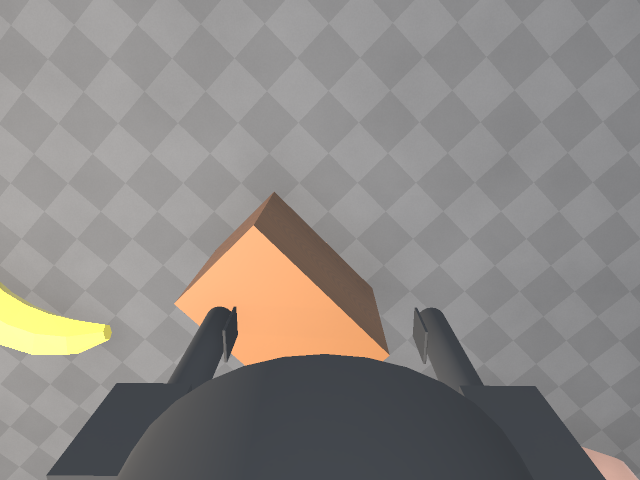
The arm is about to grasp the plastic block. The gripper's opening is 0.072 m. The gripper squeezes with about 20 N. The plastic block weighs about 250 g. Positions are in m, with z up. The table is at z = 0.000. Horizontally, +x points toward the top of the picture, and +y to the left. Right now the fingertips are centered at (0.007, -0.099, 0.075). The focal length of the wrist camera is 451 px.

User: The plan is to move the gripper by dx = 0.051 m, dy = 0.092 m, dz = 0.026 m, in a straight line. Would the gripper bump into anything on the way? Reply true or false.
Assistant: false

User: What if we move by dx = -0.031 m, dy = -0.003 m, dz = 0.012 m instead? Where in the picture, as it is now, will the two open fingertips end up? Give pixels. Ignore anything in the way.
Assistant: (243, 404) and (422, 405)

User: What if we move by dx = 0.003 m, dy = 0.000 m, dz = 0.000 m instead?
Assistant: (236, 314) and (413, 315)

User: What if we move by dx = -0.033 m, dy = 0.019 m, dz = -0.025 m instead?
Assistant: (210, 358) and (359, 359)

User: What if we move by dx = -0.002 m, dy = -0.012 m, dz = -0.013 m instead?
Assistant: (269, 310) and (434, 311)

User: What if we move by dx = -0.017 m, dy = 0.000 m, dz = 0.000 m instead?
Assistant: (239, 357) and (411, 358)

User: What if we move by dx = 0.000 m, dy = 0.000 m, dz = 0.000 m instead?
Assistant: (237, 321) and (413, 322)

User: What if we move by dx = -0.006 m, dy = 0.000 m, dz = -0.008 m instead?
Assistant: (241, 324) and (408, 325)
